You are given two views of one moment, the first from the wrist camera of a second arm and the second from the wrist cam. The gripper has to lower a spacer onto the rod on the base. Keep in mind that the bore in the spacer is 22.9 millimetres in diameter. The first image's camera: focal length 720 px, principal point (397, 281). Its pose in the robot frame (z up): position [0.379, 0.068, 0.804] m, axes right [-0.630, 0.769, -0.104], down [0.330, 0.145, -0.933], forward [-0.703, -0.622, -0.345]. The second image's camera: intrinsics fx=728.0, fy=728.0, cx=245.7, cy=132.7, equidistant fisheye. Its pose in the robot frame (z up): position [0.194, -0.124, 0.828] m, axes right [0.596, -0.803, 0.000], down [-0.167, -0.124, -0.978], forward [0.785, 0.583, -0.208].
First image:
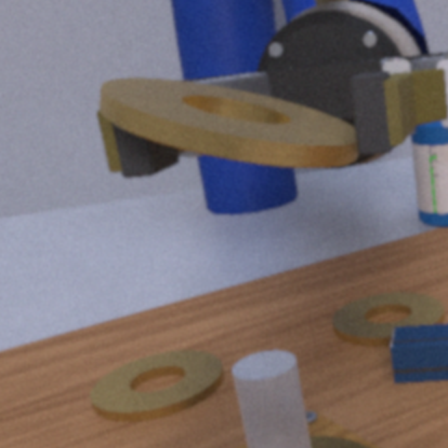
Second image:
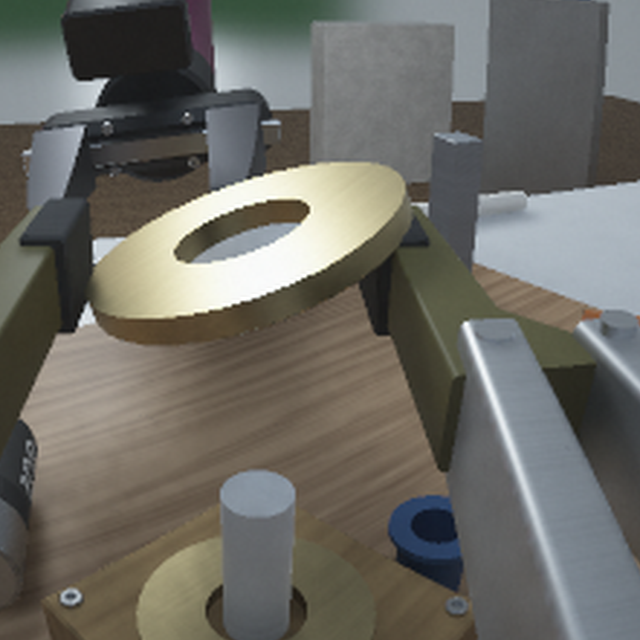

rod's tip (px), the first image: (264, 364)
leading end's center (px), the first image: (234, 130)
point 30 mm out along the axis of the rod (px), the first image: (241, 242)
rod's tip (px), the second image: (257, 493)
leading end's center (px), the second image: (250, 254)
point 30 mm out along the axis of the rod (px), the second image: (259, 366)
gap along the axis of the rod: 53 mm
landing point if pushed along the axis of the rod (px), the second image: (249, 507)
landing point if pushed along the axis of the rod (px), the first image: (275, 355)
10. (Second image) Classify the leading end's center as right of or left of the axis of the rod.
left
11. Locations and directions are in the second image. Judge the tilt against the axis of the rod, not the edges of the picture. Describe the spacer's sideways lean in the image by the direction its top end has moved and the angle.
Left, 19°
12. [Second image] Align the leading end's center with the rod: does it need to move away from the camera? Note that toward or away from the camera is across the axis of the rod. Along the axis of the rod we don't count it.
yes
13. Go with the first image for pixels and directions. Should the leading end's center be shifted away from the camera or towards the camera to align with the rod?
towards
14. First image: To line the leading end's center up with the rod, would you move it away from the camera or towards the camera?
towards
